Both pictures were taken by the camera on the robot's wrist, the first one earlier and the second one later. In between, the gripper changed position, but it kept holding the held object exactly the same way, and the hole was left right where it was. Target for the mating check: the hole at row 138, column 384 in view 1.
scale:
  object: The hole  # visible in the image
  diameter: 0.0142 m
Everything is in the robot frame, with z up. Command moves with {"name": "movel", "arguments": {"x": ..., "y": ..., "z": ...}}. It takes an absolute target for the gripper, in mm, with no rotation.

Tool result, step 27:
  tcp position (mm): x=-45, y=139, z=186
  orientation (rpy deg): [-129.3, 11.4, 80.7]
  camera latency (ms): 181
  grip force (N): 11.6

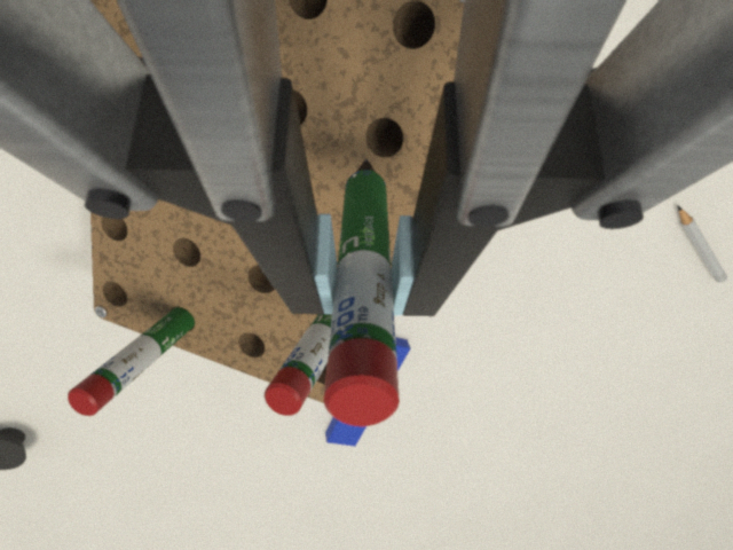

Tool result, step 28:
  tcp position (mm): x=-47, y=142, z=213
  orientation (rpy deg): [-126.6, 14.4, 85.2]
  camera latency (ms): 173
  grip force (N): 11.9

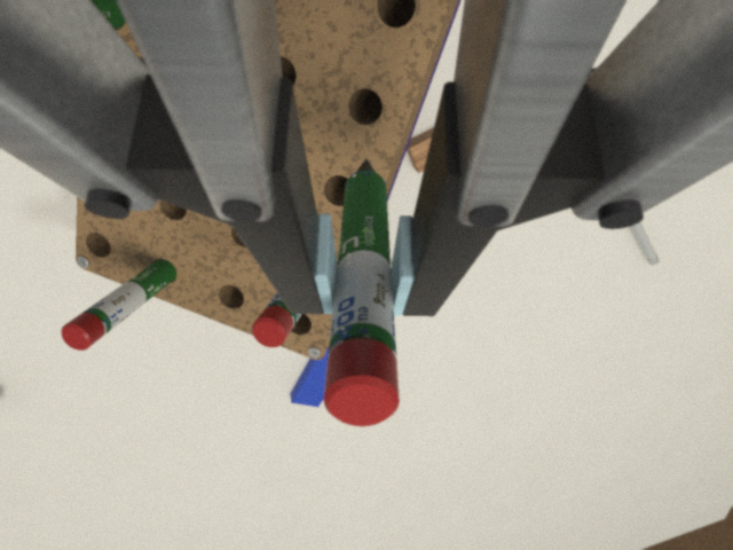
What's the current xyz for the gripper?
x=-47, y=142, z=213

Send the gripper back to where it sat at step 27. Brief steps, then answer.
Now at x=-47, y=142, z=213
Move by x=2, y=-3, z=-27
x: -47 + 2 = -45
y: 142 - 3 = 139
z: 213 - 27 = 186
=> {"name": "movel", "arguments": {"x": -45, "y": 139, "z": 186}}

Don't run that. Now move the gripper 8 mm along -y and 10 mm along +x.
{"name": "movel", "arguments": {"x": -37, "y": 134, "z": 213}}
